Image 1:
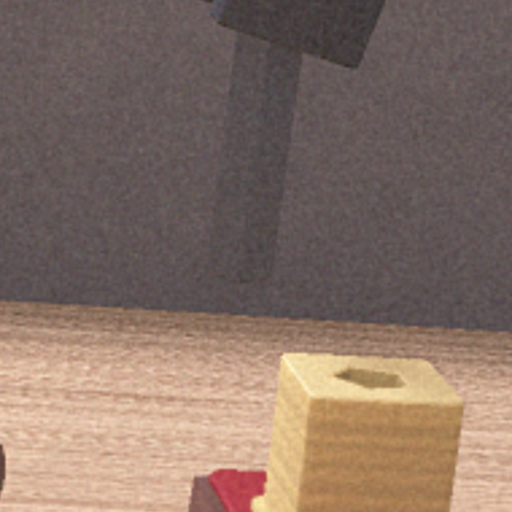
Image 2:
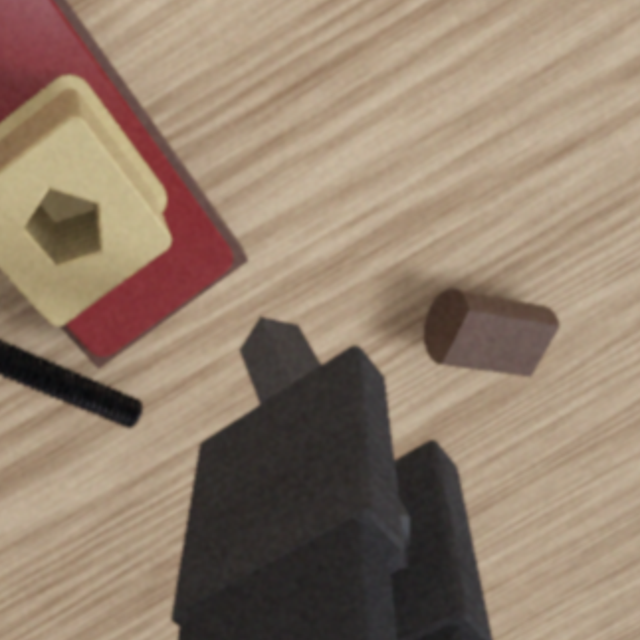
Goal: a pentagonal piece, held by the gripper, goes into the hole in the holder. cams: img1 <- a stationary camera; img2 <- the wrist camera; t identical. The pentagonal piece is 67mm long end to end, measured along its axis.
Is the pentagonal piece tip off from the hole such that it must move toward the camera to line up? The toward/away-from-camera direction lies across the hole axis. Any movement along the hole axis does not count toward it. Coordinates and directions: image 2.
yes
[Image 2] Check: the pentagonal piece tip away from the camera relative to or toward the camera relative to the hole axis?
away
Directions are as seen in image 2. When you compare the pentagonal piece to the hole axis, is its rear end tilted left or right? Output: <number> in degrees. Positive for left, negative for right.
1
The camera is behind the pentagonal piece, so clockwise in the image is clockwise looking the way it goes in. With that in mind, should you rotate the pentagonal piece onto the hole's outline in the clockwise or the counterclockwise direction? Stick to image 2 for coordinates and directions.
Rotate it in the clockwise direction.
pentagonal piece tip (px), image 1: (238,273)
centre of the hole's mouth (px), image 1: (372,377)
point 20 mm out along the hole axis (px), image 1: (387,260)
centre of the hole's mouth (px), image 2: (65,228)
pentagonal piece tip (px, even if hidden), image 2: (271,345)
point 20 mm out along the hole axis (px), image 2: (68,269)
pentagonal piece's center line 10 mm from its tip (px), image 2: (281,366)
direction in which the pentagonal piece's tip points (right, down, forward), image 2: [-0.21, -0.50, 0.84]
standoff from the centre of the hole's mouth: 7.1 mm
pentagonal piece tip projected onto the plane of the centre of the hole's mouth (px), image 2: (263,329)
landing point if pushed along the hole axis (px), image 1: (233,313)
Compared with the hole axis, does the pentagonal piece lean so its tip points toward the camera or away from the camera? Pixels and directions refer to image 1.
away
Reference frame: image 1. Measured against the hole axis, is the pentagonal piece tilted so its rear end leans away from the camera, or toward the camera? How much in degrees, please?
4° toward
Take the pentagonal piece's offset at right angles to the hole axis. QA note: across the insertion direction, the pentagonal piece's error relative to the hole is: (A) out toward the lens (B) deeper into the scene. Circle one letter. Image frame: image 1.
B
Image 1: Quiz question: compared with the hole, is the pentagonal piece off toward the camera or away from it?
Away from it
